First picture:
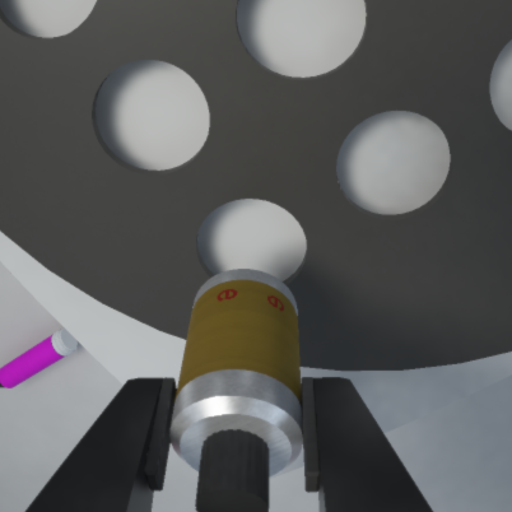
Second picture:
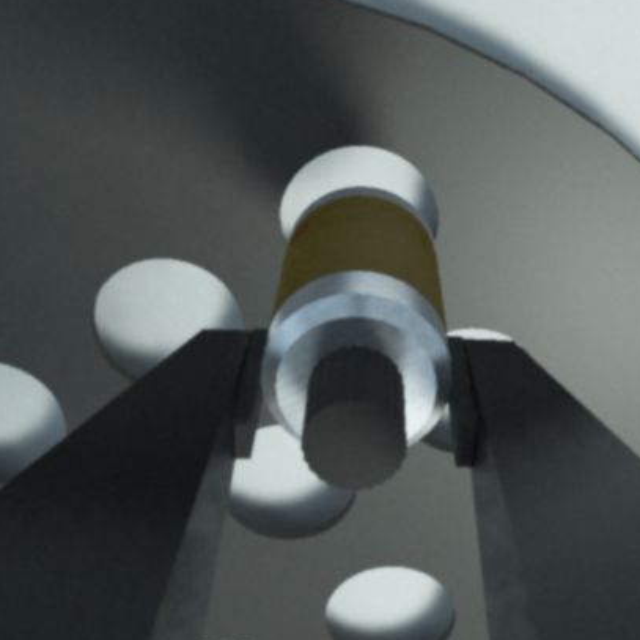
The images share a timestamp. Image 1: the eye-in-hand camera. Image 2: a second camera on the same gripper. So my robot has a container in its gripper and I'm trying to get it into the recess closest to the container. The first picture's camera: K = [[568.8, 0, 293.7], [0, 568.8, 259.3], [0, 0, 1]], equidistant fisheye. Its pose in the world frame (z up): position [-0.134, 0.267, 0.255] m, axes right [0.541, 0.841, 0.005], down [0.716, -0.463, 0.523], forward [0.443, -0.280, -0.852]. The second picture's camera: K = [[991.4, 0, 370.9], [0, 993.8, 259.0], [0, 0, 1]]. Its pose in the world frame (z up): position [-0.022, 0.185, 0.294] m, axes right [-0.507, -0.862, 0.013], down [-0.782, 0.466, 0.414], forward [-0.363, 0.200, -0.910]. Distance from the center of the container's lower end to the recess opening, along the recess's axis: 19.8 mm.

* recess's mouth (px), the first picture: (251, 249)
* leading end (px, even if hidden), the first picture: (245, 306)
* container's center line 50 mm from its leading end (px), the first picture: (232, 494)
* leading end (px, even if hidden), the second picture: (361, 251)
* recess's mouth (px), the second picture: (359, 222)
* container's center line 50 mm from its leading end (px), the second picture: (354, 431)
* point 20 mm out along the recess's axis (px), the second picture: (359, 270)
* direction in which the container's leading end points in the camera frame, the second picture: [0.01, -0.40, 0.91]
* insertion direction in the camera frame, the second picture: [-0.01, -0.41, 0.91]
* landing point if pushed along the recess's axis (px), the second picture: (360, 205)
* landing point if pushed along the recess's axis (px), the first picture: (250, 260)

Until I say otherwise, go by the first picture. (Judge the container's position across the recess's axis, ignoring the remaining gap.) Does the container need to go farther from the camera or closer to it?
Closer to the camera, by 3 mm.

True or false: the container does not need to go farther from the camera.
True

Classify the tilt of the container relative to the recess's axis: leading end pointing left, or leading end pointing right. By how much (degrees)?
left, 1 degree

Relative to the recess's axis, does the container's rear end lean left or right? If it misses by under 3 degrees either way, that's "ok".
ok

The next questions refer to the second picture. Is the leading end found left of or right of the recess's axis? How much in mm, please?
0 mm

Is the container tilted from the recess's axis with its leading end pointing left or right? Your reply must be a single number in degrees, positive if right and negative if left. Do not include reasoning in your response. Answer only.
1
